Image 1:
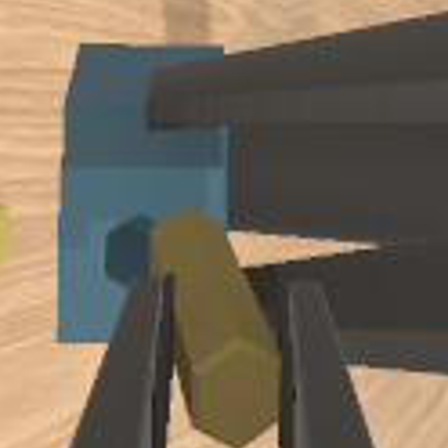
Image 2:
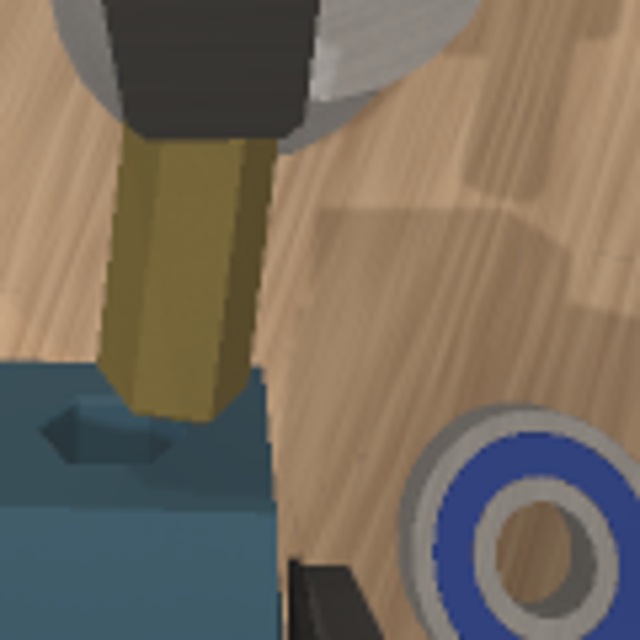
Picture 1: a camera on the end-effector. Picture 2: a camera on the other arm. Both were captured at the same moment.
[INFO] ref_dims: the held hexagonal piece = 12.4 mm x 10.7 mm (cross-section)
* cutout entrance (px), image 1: [140, 255]
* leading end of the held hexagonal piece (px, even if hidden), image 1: [185, 247]
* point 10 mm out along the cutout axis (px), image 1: [137, 293]
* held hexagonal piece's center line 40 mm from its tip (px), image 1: [237, 393]
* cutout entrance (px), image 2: [111, 429]
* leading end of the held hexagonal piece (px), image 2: [171, 383]
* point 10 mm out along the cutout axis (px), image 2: [111, 310]
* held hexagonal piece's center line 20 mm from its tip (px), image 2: [198, 151]
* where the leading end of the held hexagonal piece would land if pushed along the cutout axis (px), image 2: [171, 473]
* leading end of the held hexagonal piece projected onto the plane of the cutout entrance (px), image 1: [185, 222]

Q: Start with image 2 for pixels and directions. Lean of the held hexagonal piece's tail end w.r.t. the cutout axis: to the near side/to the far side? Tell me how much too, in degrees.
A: near side, 9°

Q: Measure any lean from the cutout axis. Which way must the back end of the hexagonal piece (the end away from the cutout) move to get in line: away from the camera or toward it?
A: Away from the camera

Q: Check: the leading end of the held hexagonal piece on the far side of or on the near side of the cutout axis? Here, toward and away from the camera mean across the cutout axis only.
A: near side

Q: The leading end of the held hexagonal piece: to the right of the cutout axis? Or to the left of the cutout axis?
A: right

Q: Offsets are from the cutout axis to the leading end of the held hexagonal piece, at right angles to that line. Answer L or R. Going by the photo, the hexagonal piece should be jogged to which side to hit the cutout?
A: L

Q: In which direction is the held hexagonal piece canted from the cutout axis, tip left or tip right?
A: left

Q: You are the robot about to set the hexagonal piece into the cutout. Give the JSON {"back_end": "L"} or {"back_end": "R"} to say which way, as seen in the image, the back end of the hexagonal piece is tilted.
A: {"back_end": "R"}

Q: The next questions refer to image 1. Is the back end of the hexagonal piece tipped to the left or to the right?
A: right

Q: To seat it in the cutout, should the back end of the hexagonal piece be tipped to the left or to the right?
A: left
